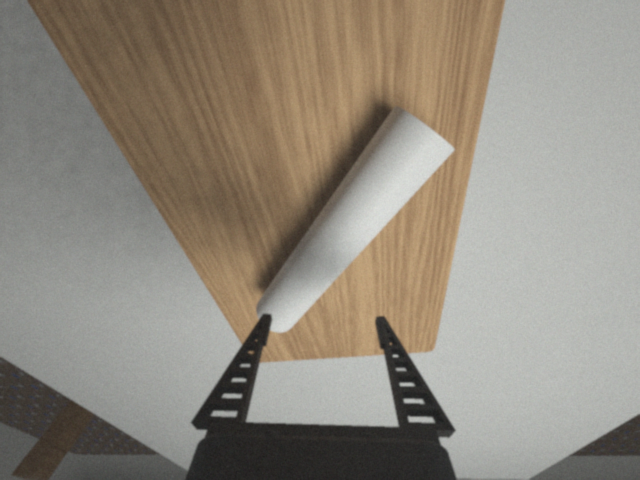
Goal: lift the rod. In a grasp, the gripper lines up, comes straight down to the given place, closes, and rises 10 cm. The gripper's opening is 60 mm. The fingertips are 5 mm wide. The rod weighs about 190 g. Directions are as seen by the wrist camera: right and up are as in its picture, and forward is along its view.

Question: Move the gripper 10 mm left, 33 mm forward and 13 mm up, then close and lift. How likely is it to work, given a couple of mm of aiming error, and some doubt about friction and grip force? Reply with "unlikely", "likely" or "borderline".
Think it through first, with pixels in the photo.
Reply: Open fingertips: (268, 283) and (350, 285)
Their height above the table: 36 mm
Way in: clear.
The fingers overlap it by 3 mm from their tips.
They meet a corner or a slope.
That's too steep for friction to hold.
Answer: unlikely

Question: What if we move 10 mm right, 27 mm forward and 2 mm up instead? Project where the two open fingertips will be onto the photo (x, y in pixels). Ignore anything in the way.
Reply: (294, 301) and (380, 302)

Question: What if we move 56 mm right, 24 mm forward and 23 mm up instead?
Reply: (361, 271) and (449, 273)

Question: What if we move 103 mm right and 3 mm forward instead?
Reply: (445, 314) and (547, 317)

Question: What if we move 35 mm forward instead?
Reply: (281, 300) and (363, 302)

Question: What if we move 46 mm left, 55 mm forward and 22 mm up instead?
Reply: (230, 267) and (302, 268)

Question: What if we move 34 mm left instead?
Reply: (213, 316) and (316, 318)

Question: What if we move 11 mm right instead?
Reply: (291, 316) and (394, 318)

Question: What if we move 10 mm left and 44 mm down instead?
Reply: (255, 391) and (358, 394)
